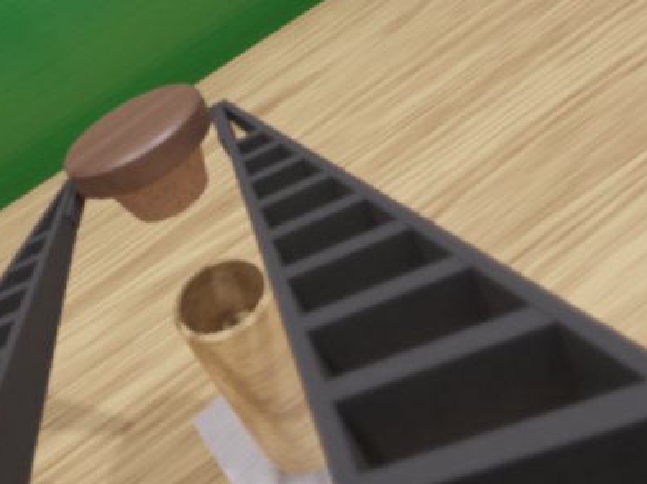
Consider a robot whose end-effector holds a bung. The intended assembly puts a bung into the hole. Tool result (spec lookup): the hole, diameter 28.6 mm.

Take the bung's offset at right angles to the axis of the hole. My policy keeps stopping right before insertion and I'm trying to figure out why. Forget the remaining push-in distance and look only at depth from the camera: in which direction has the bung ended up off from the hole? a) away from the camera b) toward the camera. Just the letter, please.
b
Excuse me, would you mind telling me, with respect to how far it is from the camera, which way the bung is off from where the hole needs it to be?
Too near the camera
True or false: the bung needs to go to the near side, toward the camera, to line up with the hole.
False
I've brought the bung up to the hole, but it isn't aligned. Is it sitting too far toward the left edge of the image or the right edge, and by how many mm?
The right edge, 3 mm
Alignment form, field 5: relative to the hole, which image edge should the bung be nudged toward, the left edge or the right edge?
Left edge
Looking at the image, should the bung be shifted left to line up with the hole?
Yes
